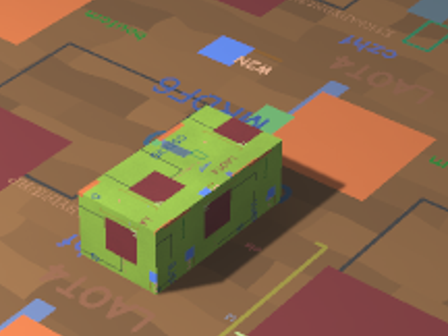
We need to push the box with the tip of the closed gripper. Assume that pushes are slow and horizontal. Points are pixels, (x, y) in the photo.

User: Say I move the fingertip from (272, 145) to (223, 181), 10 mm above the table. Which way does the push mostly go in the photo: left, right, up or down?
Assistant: left

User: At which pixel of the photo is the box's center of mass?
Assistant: (182, 196)

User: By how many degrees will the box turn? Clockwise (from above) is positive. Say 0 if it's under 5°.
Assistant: 0
